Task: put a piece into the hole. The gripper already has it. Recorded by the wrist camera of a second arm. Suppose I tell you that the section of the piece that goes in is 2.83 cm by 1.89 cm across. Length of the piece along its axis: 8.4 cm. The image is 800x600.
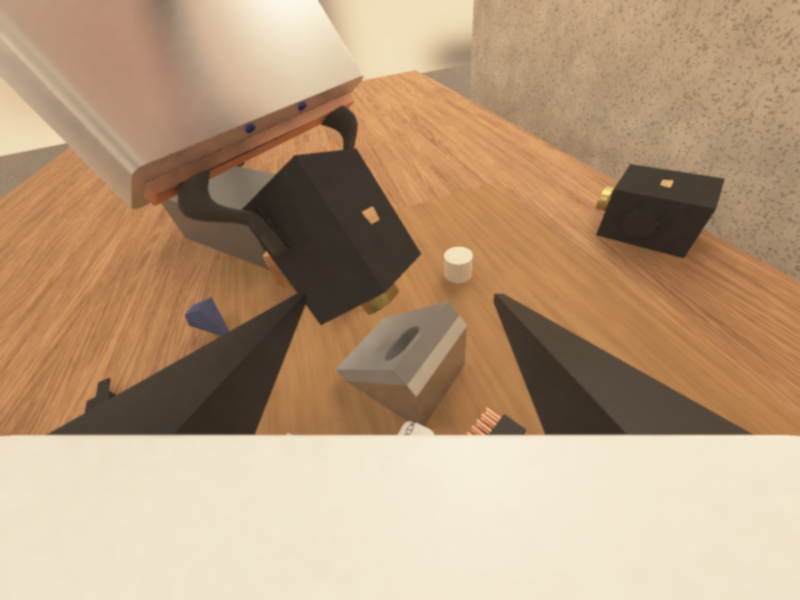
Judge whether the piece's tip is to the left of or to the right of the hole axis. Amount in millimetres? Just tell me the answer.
7.4 mm right
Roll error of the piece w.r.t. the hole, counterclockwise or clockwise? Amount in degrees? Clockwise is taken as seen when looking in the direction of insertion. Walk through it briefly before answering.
Across its tip, its midline runs from (373, 307) to (395, 297)
Matched to the hole, that would run from (376, 304) to (391, 300)
So it's rolled about 23° counterclockwise
Answer: 23 deg counterclockwise
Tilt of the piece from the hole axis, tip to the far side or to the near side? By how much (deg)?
2 deg to the near side
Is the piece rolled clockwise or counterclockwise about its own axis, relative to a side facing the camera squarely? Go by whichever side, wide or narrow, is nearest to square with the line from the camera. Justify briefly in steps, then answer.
Across its tip, its midline runs from (373, 307) to (395, 297)
Square to the camera, that would run from (371, 310) to (396, 294)
So it's rolled about 35° clockwise
Answer: clockwise
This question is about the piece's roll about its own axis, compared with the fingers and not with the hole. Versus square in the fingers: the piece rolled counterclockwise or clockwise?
counterclockwise
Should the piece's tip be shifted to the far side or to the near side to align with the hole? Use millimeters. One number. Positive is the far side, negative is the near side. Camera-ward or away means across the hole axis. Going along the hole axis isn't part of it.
-6.4
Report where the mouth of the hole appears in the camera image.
(401, 342)
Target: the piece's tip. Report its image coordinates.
(383, 302)
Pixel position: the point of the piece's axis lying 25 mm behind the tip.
(360, 268)
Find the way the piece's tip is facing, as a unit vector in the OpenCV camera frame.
[0.54, 0.82, 0.21]
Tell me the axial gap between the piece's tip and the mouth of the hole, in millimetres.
24.7
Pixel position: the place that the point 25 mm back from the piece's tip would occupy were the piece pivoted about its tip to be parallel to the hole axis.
(357, 270)
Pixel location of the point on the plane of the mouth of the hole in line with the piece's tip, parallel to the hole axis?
(408, 332)
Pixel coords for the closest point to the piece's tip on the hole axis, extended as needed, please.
(375, 312)
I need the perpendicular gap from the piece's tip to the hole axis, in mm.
9.7
